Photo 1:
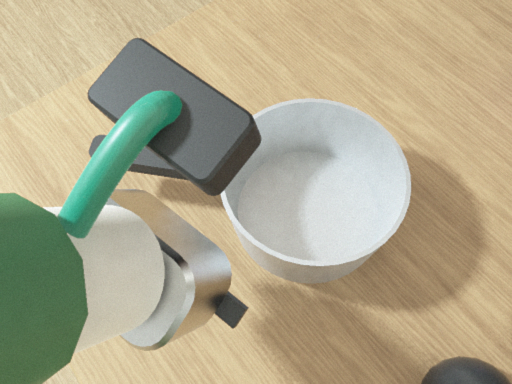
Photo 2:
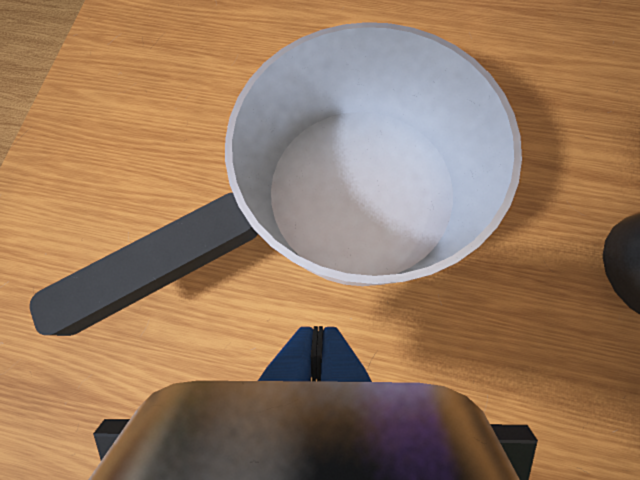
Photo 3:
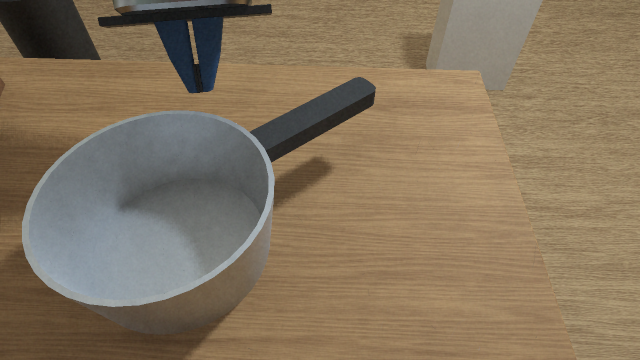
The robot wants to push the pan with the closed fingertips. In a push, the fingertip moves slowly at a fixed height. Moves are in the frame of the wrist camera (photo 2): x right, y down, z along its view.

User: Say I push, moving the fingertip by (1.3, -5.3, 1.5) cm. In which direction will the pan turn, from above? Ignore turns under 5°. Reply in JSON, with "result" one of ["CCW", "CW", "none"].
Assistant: {"result": "none"}

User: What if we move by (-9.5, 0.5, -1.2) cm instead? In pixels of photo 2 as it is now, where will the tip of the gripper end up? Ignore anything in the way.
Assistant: (77, 358)

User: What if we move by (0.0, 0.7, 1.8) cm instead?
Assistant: (318, 341)

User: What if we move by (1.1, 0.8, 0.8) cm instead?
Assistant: (342, 350)

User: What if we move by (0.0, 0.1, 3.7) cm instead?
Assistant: (318, 321)

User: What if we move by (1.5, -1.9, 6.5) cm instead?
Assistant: (343, 277)

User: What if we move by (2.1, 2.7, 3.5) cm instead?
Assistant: (358, 371)

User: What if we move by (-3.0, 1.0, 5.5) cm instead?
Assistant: (268, 329)
